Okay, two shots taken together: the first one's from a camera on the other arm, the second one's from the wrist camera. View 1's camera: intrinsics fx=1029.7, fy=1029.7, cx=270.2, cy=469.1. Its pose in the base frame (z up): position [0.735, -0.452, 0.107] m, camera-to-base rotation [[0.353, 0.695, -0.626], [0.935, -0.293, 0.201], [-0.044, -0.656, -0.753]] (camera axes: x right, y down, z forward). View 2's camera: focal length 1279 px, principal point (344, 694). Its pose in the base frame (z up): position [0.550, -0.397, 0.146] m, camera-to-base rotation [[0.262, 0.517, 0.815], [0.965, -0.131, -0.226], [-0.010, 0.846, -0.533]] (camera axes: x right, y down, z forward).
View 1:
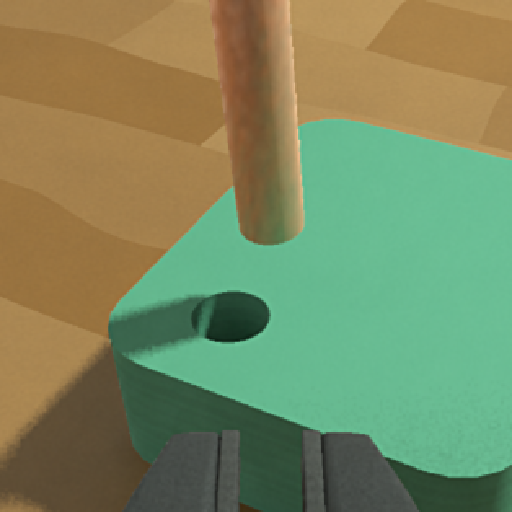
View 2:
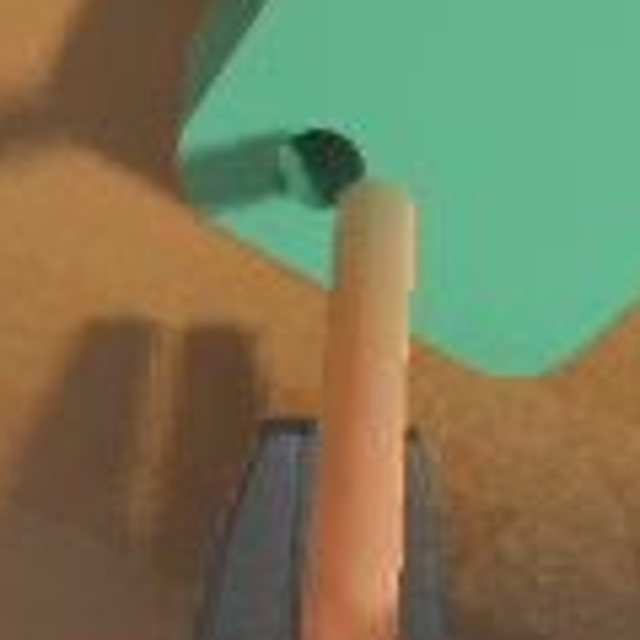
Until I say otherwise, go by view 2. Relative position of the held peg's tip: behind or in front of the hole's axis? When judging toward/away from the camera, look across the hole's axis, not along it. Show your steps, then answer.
View 2: tip at (374, 211), hole at (318, 170)
View 1: tip at (271, 223), hole at (230, 316)
Let g be the gap along the axis, d the offset away from view 2's camera, and s the offset to the right in view 2
s ≈ 6.1 mm
In view 2 it looks 3.7 mm out along the axis: 0.58 g + 0.81 d - 0.03 s = 3.7
In view 1 it looks 10.8 mm out along the axis: 0.76 g - 0.65 d = 10.8
Solving: g = 11.4 mm, d = -3.3 mm
Answer: in front

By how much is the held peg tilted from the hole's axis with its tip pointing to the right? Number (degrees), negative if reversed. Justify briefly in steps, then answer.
Tip at (374, 211)
50 mm back along its center line: (350, 606)
If it were straight, that would be at (376, 592)
The difference has a component of 25.0 px to the left
At about 11.75 px/mm, that's 25.0 / 11.75 = 2.1 mm
Its tail end leans asin(2.1 / 50) = 2° that way, so its tip points to the right
Answer: 2

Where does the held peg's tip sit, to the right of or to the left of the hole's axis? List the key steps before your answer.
Tip at (374, 211), hole at (318, 170)
Gap along the axis ≈ 11.3 mm
Pushed straight in, it lands at (374, 144)
Its miss has a component of 54.9 px to the right
Scale that way ≈ 9.0 px/mm
Offset = 54.9 / 9.0 = 6.1 mm
Answer: right

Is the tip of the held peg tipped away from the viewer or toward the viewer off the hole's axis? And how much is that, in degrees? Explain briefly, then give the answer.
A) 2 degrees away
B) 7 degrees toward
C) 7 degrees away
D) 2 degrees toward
If it were straight, the held peg would be seen about 37° from end-on
It's seen about 39° from end-on
Its tail end leans 39 - 37 = 2° away from the viewer, so its tip points toward the viewer
Answer: D
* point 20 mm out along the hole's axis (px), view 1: (218, 182)
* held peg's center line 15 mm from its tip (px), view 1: (260, 116)
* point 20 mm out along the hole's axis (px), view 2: (315, 291)
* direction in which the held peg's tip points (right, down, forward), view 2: [0.05, -0.87, 0.50]
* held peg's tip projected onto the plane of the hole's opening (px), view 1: (275, 295)

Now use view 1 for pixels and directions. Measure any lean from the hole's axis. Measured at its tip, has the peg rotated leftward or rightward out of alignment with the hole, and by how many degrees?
Rightward, 2°

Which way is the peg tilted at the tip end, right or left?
Right
